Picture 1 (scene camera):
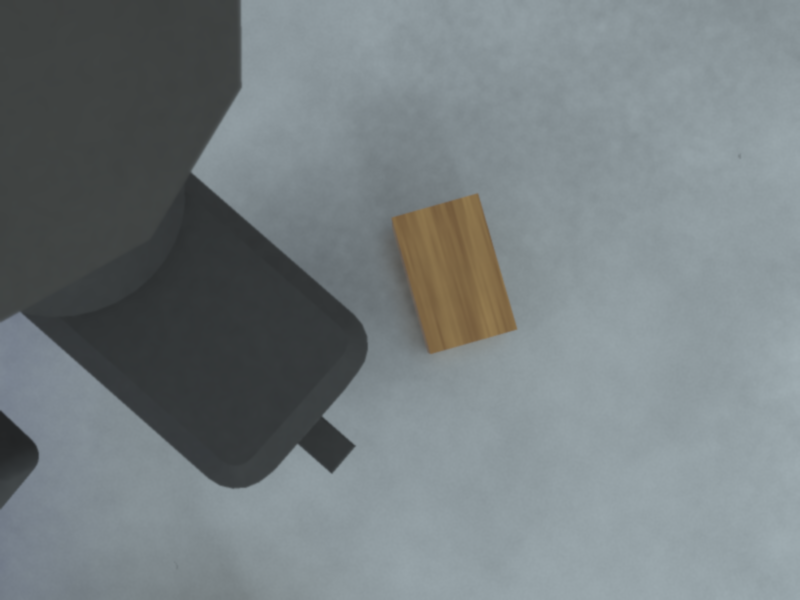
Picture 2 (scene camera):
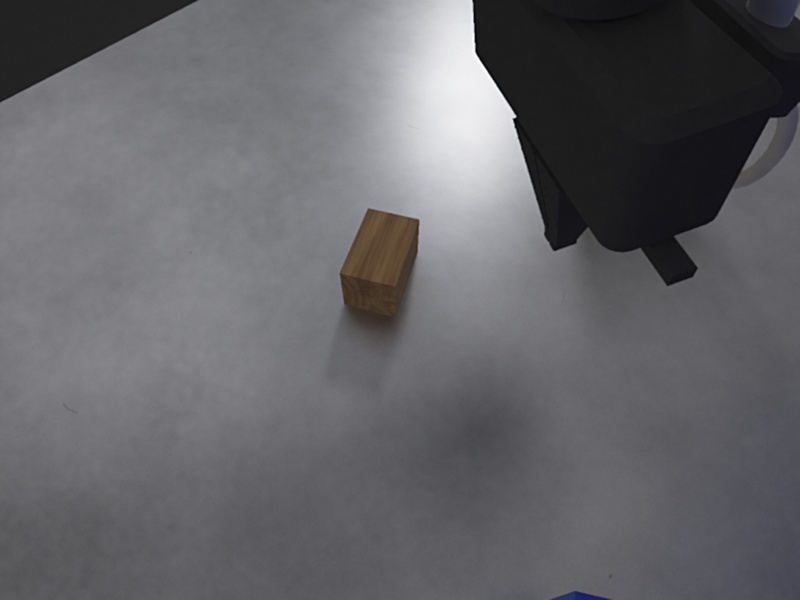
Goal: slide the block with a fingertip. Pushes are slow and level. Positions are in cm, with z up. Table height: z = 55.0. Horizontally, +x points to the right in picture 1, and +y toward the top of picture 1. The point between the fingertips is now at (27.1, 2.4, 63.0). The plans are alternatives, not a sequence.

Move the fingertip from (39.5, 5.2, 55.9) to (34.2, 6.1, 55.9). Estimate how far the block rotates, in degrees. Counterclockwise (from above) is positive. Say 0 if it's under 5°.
51

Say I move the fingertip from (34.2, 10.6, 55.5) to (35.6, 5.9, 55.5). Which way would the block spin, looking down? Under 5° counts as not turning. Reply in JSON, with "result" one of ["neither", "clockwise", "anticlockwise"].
{"result": "neither"}

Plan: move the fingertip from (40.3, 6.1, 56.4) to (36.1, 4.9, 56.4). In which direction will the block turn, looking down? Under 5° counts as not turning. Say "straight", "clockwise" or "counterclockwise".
counterclockwise

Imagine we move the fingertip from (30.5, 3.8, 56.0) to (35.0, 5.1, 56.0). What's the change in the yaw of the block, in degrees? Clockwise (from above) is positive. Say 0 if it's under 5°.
36

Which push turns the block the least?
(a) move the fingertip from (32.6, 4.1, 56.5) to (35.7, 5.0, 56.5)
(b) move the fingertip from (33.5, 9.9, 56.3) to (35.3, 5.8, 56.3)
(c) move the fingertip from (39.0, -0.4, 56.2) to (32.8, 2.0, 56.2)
(b)

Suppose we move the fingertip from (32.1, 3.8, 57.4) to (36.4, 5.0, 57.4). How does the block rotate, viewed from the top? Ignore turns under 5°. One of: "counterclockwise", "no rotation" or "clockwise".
clockwise

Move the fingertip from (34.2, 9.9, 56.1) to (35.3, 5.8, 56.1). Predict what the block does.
It slides along with almost no turn.

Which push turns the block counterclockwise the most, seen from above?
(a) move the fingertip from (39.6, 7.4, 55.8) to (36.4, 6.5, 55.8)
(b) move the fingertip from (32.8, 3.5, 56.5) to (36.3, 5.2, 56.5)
(a)
